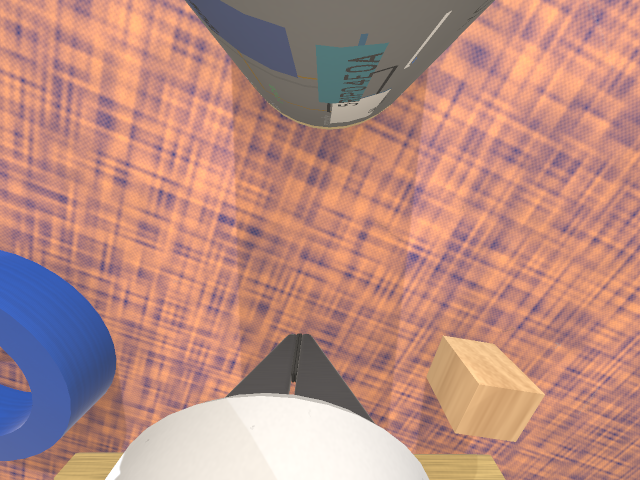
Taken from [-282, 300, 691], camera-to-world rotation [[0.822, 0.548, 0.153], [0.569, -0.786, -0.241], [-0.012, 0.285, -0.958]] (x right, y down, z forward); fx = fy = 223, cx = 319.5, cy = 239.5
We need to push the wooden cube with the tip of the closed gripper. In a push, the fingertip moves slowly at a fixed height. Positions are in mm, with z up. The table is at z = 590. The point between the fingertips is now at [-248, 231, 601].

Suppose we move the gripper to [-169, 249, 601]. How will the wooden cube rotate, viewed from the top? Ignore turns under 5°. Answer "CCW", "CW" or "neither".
CCW

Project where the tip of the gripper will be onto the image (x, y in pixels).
[446, 388]

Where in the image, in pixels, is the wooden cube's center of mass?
[476, 384]

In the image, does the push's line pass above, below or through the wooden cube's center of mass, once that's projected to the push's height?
Below it
